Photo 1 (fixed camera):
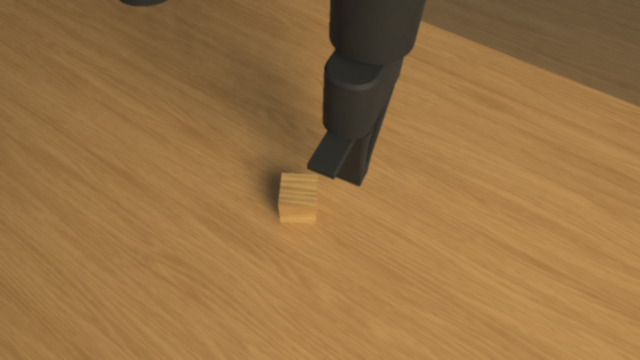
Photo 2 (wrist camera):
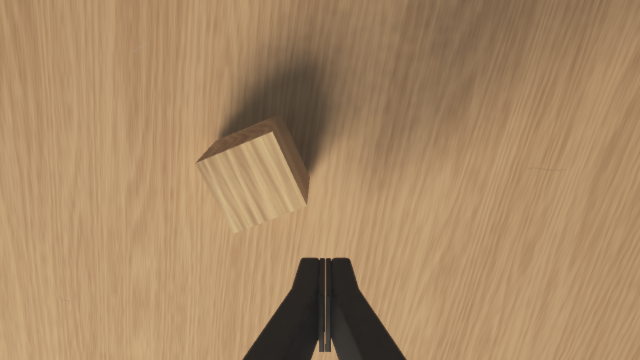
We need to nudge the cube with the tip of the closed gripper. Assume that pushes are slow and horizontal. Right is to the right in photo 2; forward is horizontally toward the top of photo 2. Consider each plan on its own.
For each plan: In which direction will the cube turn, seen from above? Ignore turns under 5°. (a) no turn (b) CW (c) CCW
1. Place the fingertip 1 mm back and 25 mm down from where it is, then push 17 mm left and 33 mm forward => c
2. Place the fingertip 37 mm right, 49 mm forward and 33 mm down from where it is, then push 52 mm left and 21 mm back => b
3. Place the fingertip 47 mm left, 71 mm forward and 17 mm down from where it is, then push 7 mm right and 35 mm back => c
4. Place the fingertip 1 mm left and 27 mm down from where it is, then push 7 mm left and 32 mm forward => c
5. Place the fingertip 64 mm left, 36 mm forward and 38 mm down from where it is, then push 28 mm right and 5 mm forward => b
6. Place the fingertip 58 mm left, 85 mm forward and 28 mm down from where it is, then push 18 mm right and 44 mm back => c
